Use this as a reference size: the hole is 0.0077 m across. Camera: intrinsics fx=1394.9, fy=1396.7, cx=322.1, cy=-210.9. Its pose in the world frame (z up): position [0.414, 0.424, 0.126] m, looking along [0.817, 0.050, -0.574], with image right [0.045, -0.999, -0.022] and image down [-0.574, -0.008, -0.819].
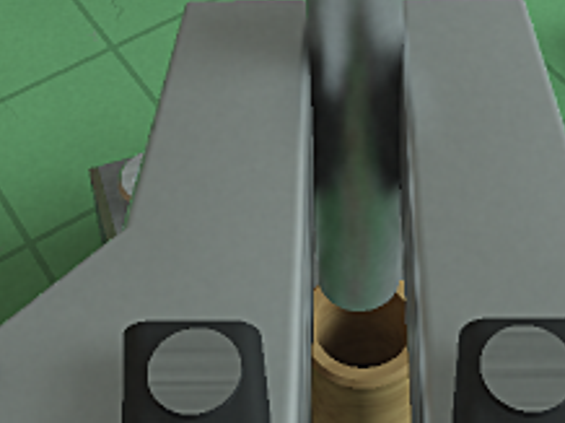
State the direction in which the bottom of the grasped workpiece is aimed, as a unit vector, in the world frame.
[0.00, 0.00, -1.00]
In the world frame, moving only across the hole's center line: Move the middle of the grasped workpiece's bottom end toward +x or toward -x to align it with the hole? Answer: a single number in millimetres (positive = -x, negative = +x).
-0.5
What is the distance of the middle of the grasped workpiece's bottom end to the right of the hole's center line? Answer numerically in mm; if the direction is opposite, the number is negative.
-0.3
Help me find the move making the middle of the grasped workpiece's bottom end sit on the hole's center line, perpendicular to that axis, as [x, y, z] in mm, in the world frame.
[0.5, -0.3, 0.0]
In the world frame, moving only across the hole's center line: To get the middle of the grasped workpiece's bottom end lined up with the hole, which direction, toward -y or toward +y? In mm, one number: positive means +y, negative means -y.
-0.3
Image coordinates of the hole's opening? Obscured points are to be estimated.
(362, 323)
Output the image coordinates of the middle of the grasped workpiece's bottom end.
(358, 274)
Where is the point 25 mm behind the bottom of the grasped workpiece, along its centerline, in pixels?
(354, 32)
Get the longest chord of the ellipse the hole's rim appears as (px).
99 px
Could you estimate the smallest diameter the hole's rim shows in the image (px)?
87 px
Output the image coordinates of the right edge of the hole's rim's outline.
(412, 323)
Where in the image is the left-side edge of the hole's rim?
(313, 323)
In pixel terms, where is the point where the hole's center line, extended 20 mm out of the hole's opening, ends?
(361, 149)
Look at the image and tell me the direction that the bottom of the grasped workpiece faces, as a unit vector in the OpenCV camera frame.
[0.02, 0.82, 0.57]
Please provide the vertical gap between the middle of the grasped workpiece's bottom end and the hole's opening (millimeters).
6.8 mm
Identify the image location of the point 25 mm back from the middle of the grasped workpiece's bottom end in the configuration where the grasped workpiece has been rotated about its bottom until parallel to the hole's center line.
(355, 32)
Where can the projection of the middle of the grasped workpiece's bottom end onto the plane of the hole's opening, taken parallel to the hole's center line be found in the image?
(359, 329)
